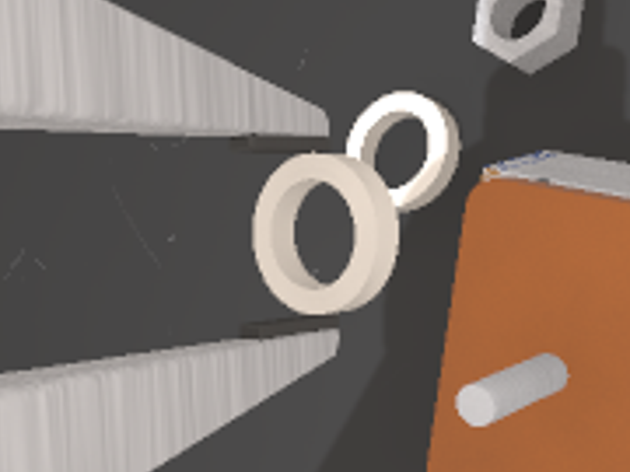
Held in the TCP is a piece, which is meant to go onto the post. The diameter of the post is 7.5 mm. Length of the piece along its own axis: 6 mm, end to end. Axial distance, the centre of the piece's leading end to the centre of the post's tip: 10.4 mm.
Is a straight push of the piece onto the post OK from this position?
Not yet. Tilt the piece's back end 5° toward the bottom of the picture, pivoting on its leading end. Move the piece 36 mm toward the bottom of the picture and 9 mm toward the viewer. Then push it straight on.
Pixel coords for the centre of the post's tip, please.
[475, 405]
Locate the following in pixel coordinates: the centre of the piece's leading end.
[334, 233]
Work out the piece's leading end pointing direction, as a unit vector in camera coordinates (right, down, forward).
[0.75, -0.08, 0.65]
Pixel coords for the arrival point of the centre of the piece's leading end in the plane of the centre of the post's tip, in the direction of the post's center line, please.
[370, 226]
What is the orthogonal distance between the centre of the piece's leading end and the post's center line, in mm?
38 mm
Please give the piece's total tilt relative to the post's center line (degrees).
5°
